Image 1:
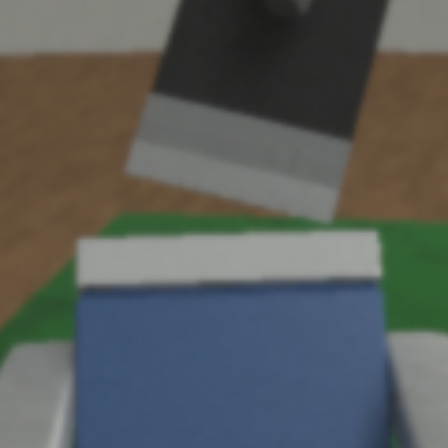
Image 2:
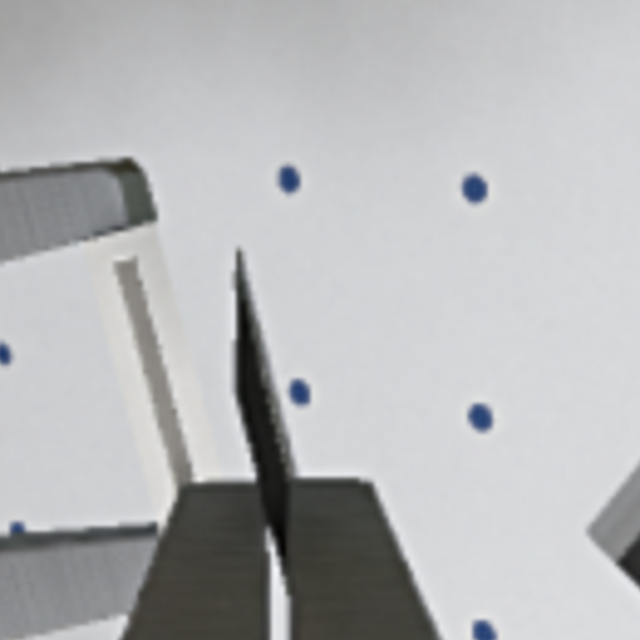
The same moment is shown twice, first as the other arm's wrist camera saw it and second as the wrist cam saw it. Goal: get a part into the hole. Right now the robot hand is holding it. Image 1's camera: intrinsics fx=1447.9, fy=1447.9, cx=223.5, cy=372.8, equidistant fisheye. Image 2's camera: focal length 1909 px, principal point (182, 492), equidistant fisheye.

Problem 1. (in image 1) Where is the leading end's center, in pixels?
(226, 197)

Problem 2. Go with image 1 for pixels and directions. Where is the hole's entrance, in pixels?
(227, 249)

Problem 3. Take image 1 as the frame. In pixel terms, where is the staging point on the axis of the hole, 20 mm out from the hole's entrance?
(221, 84)

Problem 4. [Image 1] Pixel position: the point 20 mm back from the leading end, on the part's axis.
(272, 41)

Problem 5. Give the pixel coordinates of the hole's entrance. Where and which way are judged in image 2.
(160, 389)

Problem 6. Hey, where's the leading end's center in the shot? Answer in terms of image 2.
(270, 373)

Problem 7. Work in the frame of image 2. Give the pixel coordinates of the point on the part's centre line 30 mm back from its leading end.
(274, 531)

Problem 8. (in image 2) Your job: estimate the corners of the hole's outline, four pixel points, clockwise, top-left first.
(116, 261), (134, 256), (204, 515), (186, 520)

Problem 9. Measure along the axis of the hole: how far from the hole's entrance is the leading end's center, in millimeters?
11 mm

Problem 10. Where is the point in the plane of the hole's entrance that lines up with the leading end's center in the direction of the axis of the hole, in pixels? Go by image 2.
(260, 365)

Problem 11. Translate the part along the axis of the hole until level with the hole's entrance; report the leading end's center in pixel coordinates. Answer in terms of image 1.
(229, 287)

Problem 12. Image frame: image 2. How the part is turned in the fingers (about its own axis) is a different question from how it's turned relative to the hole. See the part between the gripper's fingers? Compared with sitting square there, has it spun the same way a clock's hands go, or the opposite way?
It has spun the opposite way to a clock's hands, by 11.7°.

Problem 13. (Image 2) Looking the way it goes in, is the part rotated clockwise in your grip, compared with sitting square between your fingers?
No

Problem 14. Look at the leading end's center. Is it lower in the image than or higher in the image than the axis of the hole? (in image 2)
higher

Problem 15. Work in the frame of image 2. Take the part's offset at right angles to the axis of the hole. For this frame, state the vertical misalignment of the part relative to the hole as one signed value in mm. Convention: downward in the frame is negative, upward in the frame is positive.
+2 mm

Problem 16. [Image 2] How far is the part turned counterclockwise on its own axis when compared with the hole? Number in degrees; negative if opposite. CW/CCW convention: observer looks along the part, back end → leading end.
-0.7

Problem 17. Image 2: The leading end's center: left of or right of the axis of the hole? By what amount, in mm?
right, 9 mm

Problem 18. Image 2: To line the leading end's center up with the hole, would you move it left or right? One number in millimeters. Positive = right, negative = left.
-9

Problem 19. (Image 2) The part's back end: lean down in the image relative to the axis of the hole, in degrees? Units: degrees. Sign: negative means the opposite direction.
+18.9

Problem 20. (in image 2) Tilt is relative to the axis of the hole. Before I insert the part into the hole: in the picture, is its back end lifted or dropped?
Dropped

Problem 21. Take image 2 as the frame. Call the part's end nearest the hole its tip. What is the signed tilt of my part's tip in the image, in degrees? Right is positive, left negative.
3.8°

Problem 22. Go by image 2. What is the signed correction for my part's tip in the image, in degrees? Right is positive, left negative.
-3.8°
